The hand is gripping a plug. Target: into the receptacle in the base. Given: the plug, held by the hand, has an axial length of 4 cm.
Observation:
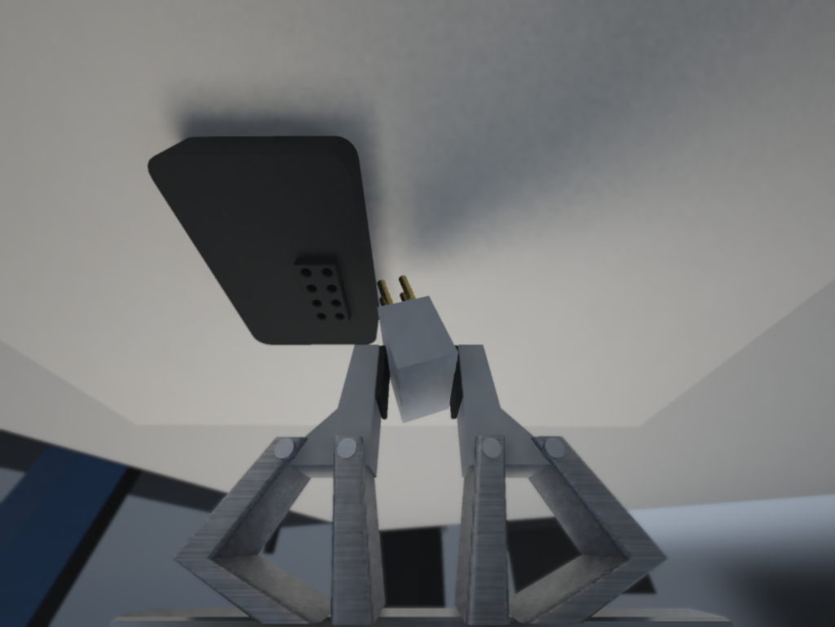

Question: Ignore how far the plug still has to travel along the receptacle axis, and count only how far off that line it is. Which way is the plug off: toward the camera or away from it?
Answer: Toward the camera, 8 mm.

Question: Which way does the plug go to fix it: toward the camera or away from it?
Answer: Away from the camera, 8 mm.

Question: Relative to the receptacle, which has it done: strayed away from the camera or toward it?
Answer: toward

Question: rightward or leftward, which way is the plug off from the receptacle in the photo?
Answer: rightward

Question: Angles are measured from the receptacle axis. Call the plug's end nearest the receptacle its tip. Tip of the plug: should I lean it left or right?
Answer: Right.
